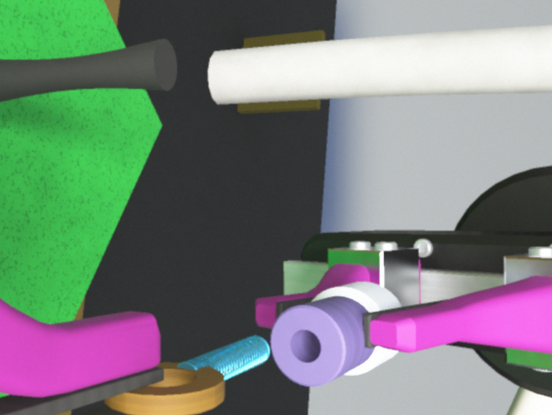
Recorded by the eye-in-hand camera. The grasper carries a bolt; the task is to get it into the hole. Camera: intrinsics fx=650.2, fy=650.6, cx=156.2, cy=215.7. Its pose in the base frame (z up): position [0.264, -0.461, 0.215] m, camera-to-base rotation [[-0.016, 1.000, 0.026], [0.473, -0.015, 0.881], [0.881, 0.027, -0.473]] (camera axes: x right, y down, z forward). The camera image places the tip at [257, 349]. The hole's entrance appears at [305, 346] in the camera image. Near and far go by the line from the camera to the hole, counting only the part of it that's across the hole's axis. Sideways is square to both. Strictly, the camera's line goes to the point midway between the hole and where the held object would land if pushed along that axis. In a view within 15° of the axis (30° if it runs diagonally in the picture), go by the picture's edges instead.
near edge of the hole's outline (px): [319, 341]
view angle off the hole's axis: 27°
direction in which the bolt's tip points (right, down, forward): [0.61, -0.04, 0.79]
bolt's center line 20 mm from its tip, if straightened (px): [192, 372]
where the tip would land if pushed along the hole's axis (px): [272, 344]
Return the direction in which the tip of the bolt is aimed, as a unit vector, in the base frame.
[-0.03, 0.99, 0.16]
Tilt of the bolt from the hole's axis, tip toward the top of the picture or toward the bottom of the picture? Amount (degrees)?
1° up
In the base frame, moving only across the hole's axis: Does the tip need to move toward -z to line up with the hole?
no
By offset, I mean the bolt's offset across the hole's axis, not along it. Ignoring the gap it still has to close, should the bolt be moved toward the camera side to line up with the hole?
Yes
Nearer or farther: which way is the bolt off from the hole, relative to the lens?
Farther
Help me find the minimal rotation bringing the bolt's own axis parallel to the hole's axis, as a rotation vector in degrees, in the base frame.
[0, 0, -1]
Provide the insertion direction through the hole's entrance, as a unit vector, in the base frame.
[0.00, 0.99, 0.16]
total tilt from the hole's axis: 1°
